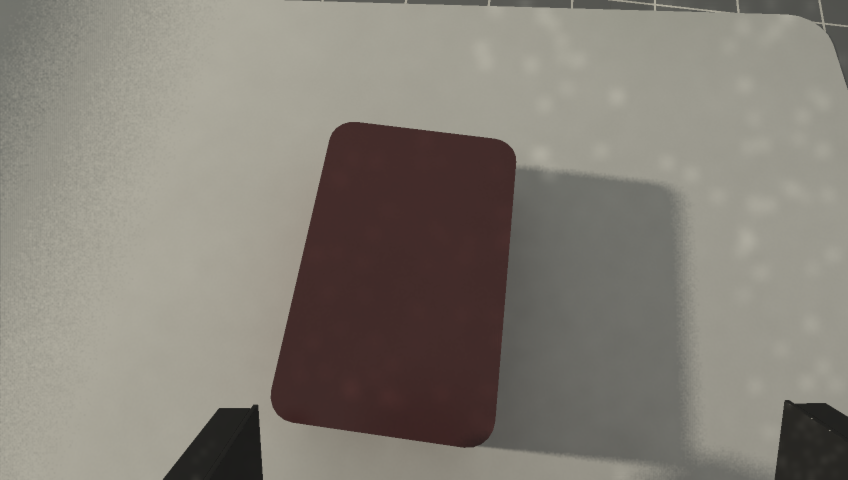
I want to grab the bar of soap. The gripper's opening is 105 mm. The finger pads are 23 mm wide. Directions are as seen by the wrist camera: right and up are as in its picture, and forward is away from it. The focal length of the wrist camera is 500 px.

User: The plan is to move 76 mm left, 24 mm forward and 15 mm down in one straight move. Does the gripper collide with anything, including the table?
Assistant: Yes.

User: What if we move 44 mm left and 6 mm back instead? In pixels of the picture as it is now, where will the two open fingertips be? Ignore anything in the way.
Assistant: (20, 469) and (571, 464)

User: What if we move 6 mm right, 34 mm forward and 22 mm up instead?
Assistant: (326, 319) and (712, 317)

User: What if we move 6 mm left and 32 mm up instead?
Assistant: (234, 297) and (750, 294)

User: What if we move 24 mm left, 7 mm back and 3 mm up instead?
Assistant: (122, 457) and (679, 452)
